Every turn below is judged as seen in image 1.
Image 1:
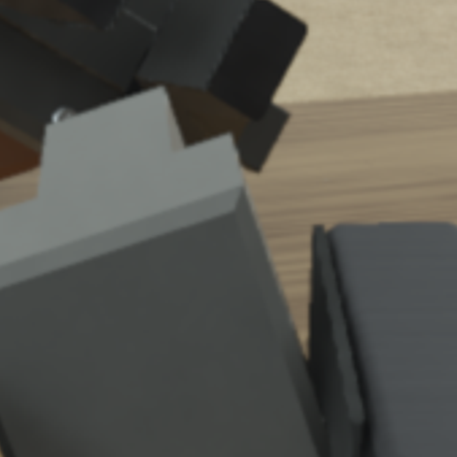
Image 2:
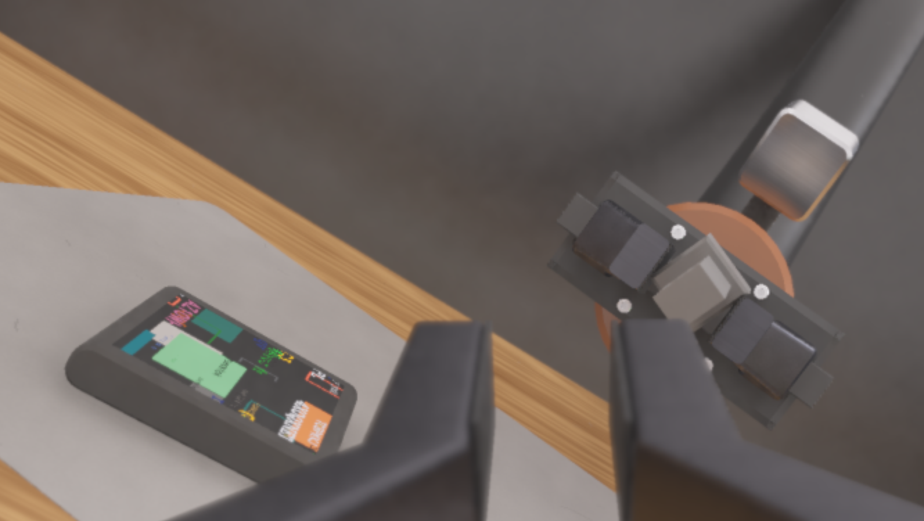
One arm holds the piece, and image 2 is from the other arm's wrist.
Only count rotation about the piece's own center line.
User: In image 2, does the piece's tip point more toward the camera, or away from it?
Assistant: toward

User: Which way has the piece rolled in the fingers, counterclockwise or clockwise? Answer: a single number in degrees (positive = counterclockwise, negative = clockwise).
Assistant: 18

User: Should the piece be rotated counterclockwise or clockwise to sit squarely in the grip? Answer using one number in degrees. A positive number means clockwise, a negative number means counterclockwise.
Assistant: 18
